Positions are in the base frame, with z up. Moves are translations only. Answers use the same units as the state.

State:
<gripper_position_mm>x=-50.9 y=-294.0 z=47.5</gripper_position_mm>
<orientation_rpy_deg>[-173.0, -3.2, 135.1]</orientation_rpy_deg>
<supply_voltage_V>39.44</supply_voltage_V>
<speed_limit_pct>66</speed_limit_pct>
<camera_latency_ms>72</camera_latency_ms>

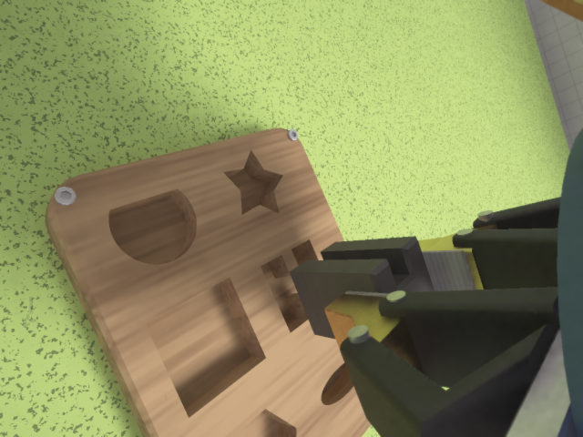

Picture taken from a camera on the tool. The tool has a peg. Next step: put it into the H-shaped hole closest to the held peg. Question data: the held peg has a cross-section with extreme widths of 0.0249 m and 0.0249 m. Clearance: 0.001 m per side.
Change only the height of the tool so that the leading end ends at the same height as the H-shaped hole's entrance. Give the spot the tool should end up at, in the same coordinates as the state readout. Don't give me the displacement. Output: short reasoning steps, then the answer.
Now at x=-50.9 y=-294.0 z=47.5
Move by x=0.0 y=0.0 z=-9.3
x: -50.9 + 0.0 = -50.9
y: -294.0 + 0.0 = -294.0
z: 47.5 - 9.3 = 38.2
Answer: x=-50.9 y=-294.0 z=38.2
